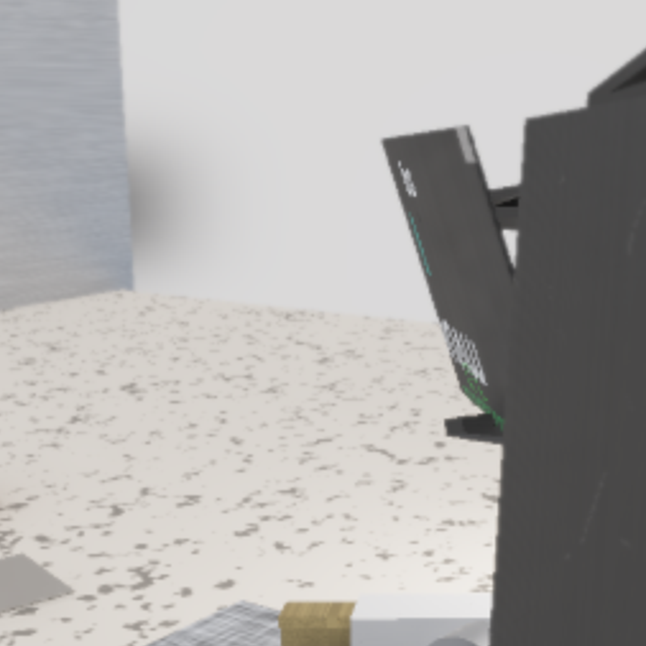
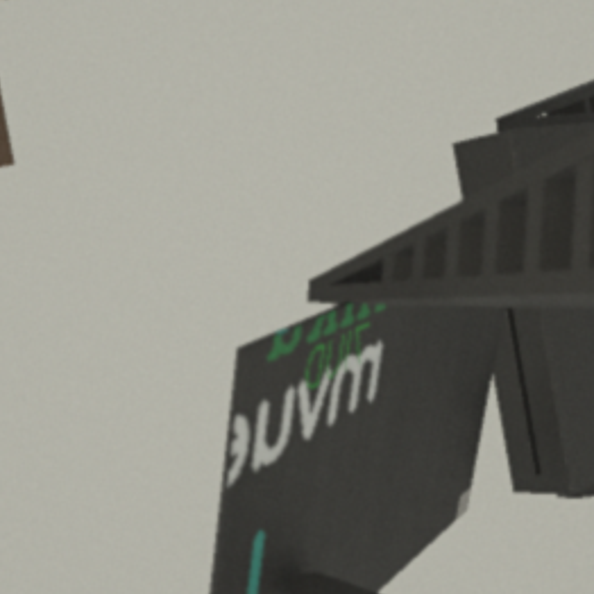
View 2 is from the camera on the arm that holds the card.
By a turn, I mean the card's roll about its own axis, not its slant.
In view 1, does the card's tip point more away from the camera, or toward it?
Toward
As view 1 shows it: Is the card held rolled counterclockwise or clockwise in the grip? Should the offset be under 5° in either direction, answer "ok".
Counterclockwise
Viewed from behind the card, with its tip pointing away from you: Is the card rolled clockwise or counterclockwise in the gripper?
Clockwise
